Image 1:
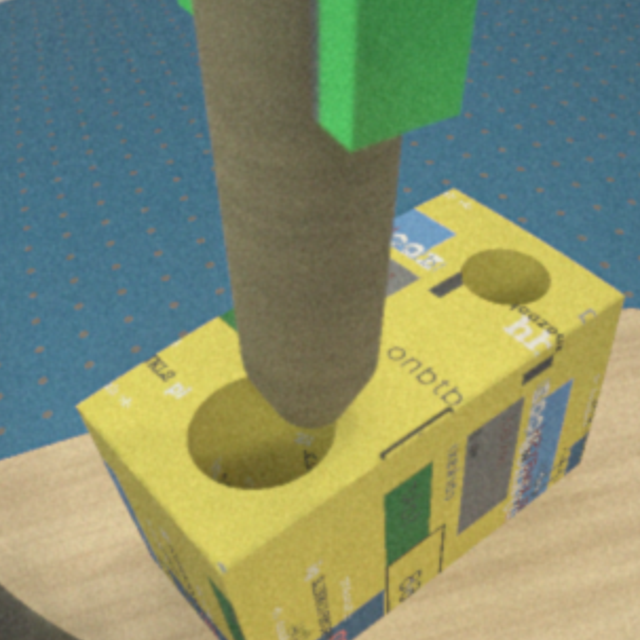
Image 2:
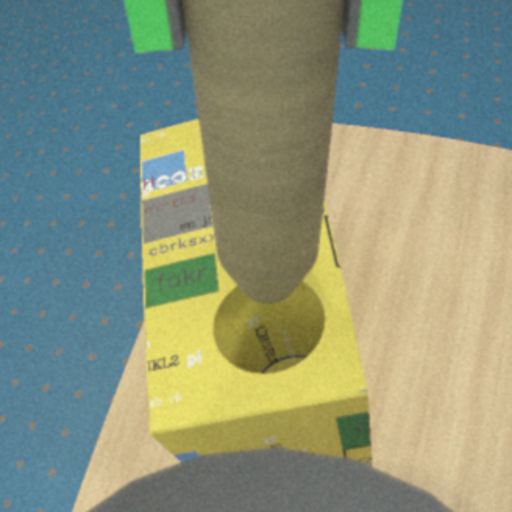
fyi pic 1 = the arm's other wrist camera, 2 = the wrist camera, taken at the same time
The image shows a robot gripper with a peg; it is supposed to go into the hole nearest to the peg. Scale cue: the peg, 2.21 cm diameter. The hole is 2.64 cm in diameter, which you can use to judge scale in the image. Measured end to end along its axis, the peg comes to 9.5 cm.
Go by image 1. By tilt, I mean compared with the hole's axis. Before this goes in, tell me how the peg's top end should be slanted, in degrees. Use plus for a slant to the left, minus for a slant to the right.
+4°
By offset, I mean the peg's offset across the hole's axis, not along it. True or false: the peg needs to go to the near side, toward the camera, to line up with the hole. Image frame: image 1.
True
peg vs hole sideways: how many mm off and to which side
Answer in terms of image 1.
10 mm, right
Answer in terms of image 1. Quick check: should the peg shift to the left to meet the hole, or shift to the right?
It should shift to the left.
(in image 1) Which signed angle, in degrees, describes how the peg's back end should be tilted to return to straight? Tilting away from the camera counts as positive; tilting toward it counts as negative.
+10°
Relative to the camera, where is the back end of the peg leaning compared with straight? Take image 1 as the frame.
Toward the camera
